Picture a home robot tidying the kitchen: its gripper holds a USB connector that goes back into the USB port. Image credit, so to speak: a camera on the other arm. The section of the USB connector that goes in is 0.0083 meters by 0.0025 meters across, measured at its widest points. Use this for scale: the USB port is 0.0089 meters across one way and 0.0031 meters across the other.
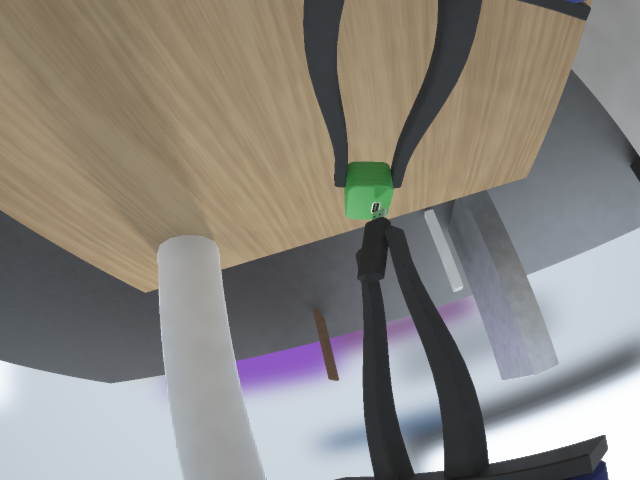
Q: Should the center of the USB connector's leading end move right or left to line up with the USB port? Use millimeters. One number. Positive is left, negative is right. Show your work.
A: Leading end at [379, 211], USB port at [375, 207]
Gap along the axis ≈ 4.6 mm
Pushed straight in, it lands at [378, 203]
Its miss has a component of 3.4 px right
Scale that way ≈ 1.98 px/mm
Offset = 3.4 / 1.98 = 1.7 mm
So: 1.7

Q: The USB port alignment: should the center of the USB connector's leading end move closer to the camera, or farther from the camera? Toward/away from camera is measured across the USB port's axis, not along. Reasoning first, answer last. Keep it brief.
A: Leading end at [379, 211], USB port at [375, 207]
Gap along the axis ≈ 4.6 mm
Pushed straight in, it lands at [378, 203]
Its miss has a component of 3.6 px closer to the camera
Scale that way ≈ 1.16 px/mm
Offset = 3.6 / 1.16 = 3.1 mm
So: Farther

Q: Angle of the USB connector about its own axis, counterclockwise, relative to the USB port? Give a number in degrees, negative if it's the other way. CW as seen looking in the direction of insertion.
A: -39

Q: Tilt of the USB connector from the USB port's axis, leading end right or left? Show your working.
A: Leading end at [379, 211]
30 mm back along its center line: [372, 265]
If it were straight, that would be at [385, 265]
The difference has a component of 12.9 px left
At about 2.21 px/mm, that's 12.9 / 2.21 = 5.8 mm
Its tail end leans asin(5.8 / 30) = 11° that way, so its leading end points right
So: Right

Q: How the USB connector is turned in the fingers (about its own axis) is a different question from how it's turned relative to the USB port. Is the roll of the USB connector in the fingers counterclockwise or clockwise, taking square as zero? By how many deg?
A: Clockwise, 7°

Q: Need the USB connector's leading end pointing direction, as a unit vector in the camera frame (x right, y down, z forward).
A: [0.19, -0.86, 0.48]

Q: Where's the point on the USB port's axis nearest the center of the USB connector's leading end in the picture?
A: [376, 215]
